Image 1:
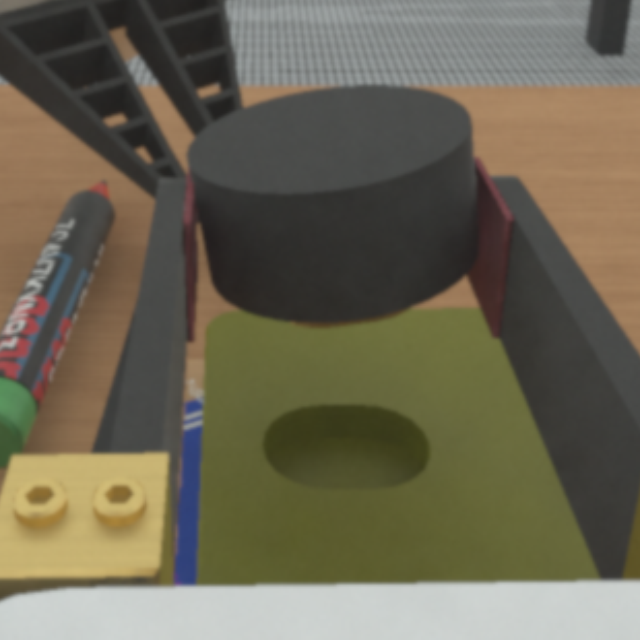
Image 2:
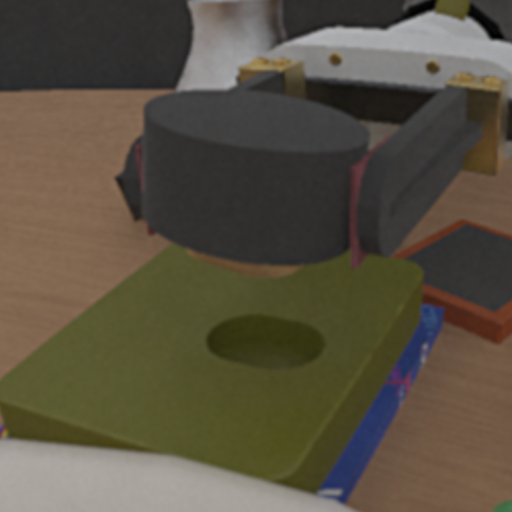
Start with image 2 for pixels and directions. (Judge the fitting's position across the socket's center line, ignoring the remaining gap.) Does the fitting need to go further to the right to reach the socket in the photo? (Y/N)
Y

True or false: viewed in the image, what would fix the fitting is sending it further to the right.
True

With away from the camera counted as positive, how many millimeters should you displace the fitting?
7 mm

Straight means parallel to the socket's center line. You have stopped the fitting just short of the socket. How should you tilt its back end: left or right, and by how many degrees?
Left, 8°

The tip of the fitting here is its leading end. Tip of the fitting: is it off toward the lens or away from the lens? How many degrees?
Away from the lens, 2°

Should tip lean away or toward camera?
toward

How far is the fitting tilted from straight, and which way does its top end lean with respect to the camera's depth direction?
2 degrees, top end toward the camera
